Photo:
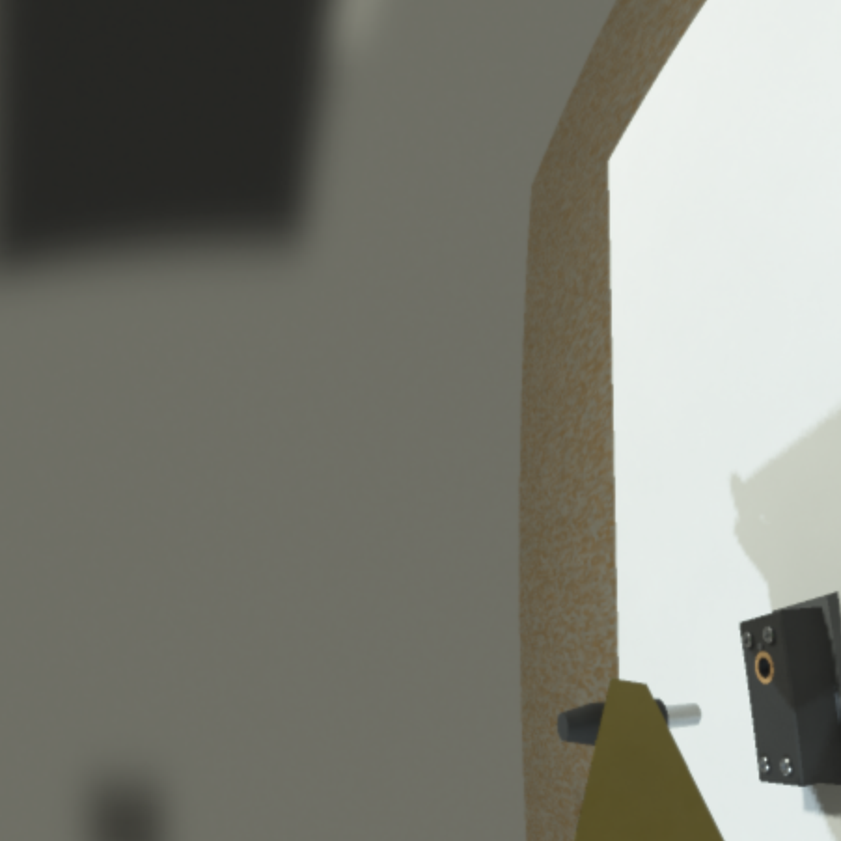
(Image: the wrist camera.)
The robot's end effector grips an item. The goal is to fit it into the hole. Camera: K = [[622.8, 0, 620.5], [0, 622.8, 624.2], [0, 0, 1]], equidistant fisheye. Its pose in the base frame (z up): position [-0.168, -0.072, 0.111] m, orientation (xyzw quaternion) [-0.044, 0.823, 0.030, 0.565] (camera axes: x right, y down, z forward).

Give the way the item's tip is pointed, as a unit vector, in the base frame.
[0.12, 0.00, -0.99]
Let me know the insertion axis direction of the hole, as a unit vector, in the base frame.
[0.02, -0.08, -1.00]
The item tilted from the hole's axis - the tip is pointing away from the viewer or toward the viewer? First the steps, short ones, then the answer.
If it were straight, the item would be seen about 62° from end-on
It's seen about 56° from end-on
Its back end leans 62 - 56 = 6° toward the viewer, so its tip points away from the viewer
Final answer: away
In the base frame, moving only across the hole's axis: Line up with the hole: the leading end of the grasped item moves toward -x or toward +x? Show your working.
Move toward the bottom of the picture ≈ -9.0 mm, along [-0.27, 0.96, -0.08]
Move away from the viewer ≈ 6.1 mm, along [0.96, 0.27, 0.00]
x: -9.0 × -0.27 + 6.1 × 0.96 = 8.3 mm
Final answer: +x
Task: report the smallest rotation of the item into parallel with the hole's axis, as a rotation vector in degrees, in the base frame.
[-5, 6, -1]
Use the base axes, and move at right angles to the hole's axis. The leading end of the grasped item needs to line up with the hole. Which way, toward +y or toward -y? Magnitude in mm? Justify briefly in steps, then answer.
Move toward the bottom of the picture ≈ -9.0 mm, along [-0.27, 0.96, -0.08]
Move away from the viewer ≈ 6.1 mm, along [0.96, 0.27, 0.00]
y: -9.0 × 0.96 + 6.1 × 0.27 = -7.0 mm
Final answer: -y, 7.0 mm
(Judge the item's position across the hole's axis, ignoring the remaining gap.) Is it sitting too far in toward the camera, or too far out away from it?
Too far in toward the camera
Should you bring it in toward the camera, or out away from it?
Out away from it
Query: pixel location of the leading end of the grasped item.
[697, 714]
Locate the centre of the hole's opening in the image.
[764, 667]
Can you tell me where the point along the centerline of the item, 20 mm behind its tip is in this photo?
[622, 721]
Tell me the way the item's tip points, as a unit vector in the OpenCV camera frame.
[0.88, -0.01, 0.47]
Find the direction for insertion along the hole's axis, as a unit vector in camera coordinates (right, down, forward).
[0.93, -0.08, 0.37]
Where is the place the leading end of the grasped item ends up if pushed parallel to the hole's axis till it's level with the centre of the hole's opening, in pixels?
[782, 699]
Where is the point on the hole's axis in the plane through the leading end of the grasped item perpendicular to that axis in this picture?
[680, 679]
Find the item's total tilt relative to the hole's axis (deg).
7°
